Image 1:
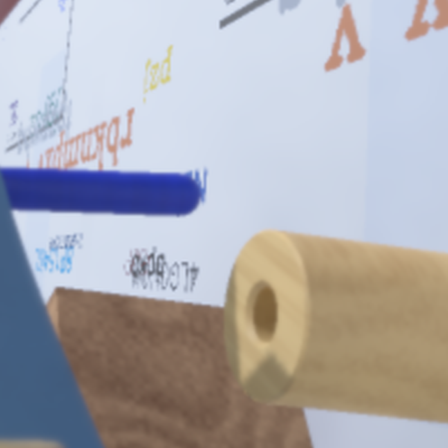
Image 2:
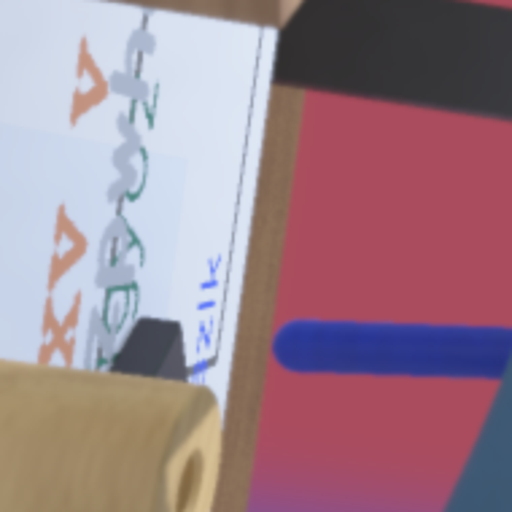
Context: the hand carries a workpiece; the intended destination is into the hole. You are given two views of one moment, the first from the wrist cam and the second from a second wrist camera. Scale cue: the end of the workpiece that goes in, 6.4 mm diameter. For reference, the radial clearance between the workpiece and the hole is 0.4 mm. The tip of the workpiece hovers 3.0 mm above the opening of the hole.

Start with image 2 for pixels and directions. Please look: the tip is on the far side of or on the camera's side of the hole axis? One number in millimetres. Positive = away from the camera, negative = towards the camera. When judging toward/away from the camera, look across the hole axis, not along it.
+12.8
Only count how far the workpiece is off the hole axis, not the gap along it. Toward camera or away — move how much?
12.8 mm toward the camera.
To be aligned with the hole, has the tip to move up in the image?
no
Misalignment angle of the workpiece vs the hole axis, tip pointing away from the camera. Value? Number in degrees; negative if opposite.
+6
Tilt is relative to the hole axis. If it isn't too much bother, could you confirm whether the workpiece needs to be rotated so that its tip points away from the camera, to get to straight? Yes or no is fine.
No
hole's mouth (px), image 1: [260, 314]
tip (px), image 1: [199, 195]
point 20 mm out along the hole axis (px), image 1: [110, 295]
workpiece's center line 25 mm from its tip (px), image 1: [29, 189]
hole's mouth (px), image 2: [189, 488]
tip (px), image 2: [273, 344]
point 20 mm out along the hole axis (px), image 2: [381, 511]
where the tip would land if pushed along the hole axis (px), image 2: [247, 341]
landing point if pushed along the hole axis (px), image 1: [219, 198]
